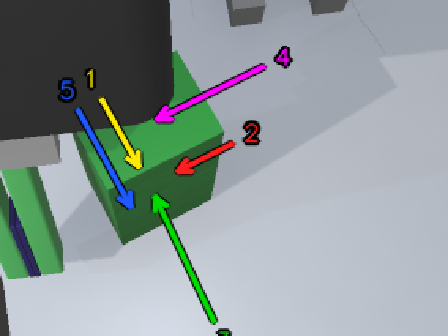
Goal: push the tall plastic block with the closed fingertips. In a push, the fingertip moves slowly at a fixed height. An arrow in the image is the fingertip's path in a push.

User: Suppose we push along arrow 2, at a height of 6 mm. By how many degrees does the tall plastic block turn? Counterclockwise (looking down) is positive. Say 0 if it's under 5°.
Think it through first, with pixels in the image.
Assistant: The push goes from [231, 143] to [178, 171].
In the image, it goes mostly left.
The center of mass is at [146, 159]. Projected to the push's height, it's at [149, 185].
The push's line passes through the center of mass.
Pushing left, through the center of mass, slides it with almost no turn.
Answer: 0
